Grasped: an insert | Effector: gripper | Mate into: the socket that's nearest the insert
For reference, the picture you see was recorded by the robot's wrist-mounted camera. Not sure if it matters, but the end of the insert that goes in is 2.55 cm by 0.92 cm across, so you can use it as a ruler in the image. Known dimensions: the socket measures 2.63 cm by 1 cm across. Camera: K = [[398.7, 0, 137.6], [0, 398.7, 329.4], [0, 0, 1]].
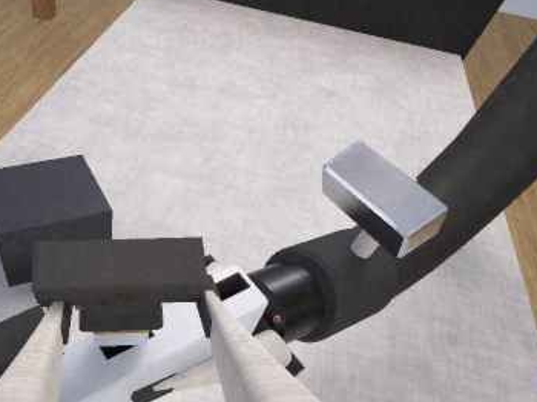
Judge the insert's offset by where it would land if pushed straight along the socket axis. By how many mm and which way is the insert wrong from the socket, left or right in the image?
2.2 mm left
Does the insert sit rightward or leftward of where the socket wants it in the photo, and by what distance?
Leftward, 2.2 mm
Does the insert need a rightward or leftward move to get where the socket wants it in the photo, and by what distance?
Rightward, 2.2 mm
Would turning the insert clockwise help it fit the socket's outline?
No.
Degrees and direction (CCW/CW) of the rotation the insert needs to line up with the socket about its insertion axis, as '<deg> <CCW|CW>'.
26.5 CCW
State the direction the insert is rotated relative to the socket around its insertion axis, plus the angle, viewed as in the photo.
clockwise, 26.5°
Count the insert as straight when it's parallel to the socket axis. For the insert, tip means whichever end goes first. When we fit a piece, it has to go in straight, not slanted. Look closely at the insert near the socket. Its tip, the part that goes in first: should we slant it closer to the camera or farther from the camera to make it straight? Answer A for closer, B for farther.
A
